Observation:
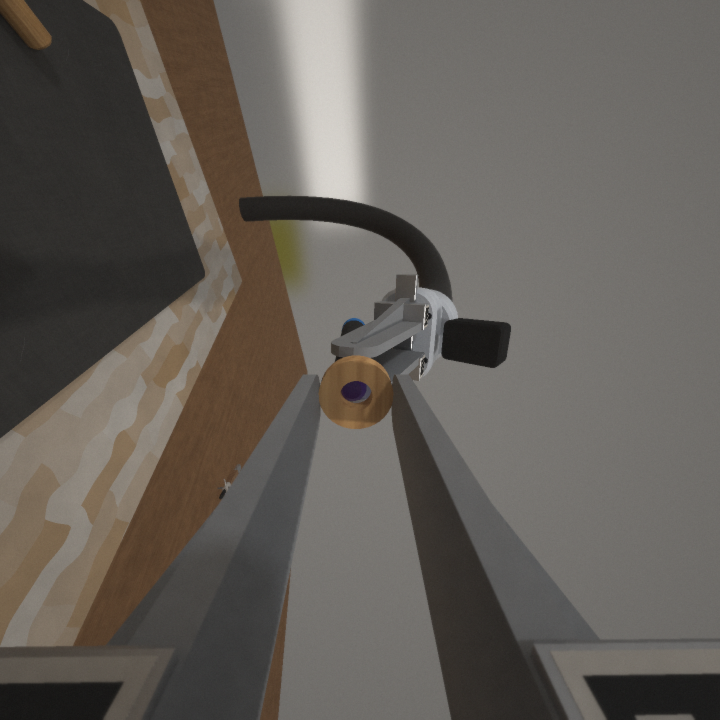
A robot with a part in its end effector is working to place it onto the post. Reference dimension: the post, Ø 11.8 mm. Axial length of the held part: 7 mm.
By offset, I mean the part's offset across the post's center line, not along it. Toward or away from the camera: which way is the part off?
Toward the camera
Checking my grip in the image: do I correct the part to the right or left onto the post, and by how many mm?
Left, 1.5 mm
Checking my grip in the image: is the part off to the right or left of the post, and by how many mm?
Right, 1.5 mm
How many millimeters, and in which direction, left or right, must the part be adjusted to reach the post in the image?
1.5 mm, left
